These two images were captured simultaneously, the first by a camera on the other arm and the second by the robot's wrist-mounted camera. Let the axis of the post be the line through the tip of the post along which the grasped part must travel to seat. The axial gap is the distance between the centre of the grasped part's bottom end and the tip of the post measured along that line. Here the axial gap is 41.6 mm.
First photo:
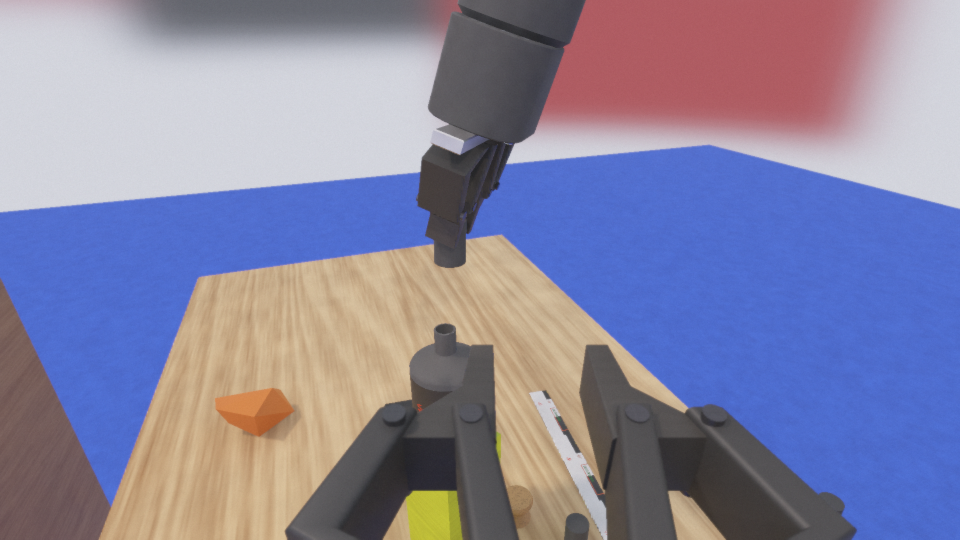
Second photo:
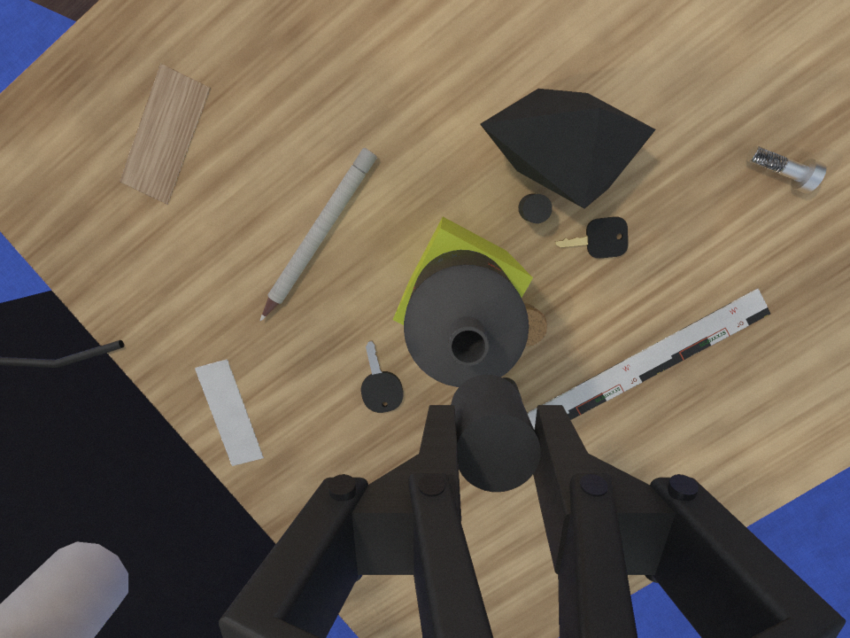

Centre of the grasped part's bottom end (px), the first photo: x=450, y=261
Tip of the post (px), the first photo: x=444, y=328
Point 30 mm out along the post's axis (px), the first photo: x=442, y=282
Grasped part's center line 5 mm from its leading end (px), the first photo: x=450, y=253
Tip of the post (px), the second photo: x=468, y=346
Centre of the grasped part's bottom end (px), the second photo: x=486, y=407
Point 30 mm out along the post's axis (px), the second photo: x=472, y=377
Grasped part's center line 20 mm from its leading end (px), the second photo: x=495, y=445
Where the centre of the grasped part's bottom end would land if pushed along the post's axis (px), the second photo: x=477, y=358
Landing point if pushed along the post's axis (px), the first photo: x=452, y=327
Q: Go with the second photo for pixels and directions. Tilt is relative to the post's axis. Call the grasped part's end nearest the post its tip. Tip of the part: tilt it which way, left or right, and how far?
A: 2° to the right
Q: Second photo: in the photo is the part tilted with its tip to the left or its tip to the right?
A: left
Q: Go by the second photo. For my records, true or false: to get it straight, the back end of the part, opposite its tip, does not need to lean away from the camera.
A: True
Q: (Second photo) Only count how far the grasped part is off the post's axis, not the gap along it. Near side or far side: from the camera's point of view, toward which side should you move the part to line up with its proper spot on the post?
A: Near side
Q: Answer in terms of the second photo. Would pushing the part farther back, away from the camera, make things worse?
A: Yes
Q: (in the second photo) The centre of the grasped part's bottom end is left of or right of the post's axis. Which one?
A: Right
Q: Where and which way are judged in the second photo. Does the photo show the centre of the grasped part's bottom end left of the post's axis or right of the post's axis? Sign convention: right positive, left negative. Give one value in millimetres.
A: 2
